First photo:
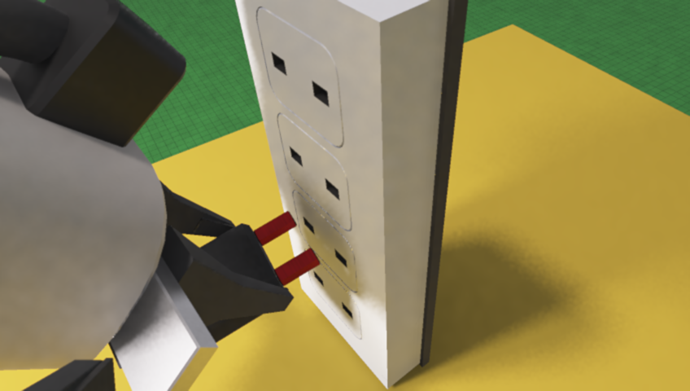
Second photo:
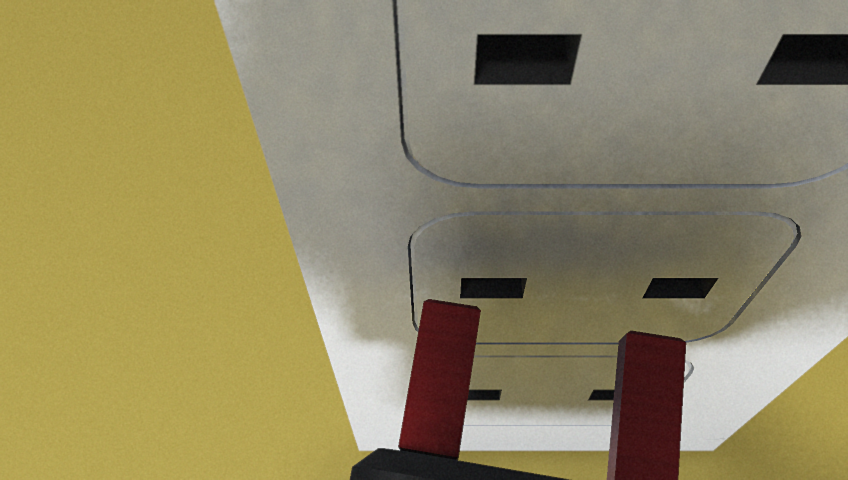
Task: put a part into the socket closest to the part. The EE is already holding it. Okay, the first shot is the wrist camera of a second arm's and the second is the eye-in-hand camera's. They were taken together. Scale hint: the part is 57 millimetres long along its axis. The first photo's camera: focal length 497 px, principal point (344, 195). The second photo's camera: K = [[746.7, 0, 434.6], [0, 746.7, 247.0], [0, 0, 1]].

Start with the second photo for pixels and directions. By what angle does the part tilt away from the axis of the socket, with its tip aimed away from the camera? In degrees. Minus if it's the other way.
-9.4

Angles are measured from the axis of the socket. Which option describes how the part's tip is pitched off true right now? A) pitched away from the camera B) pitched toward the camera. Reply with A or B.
B

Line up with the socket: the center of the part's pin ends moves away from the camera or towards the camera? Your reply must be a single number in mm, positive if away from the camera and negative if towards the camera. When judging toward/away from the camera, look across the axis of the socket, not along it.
4

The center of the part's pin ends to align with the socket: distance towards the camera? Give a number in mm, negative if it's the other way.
-4

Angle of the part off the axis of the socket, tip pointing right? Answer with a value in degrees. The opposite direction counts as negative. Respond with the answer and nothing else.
11.5

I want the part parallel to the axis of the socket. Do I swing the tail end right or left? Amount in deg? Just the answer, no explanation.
right, 11.5 deg

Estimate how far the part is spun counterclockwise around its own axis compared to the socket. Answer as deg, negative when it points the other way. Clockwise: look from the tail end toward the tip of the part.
0.0

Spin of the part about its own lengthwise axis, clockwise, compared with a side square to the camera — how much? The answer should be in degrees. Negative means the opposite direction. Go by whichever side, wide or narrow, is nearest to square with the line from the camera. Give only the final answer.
5.8
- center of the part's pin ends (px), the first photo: (304, 235)
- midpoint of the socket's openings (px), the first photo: (324, 241)
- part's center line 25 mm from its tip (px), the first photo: (248, 269)
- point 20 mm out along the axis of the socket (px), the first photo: (281, 267)
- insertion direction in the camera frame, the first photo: [0.80, -0.47, 0.39]
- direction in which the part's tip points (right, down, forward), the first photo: [0.85, -0.50, 0.14]
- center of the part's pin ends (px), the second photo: (551, 321)
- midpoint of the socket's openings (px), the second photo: (586, 288)
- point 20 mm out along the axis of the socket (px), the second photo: (605, 459)
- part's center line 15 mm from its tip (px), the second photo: (535, 460)
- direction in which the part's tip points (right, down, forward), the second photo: [0.16, -0.93, 0.32]
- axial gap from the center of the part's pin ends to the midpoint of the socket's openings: 6 mm
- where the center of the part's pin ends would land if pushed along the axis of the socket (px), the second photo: (547, 275)
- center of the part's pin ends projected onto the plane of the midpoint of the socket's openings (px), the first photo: (316, 228)

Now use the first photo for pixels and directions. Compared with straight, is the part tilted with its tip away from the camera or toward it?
It's tilted with its tip toward the camera.

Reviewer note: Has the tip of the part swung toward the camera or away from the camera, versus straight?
The tip has swung 14.8° toward the camera.
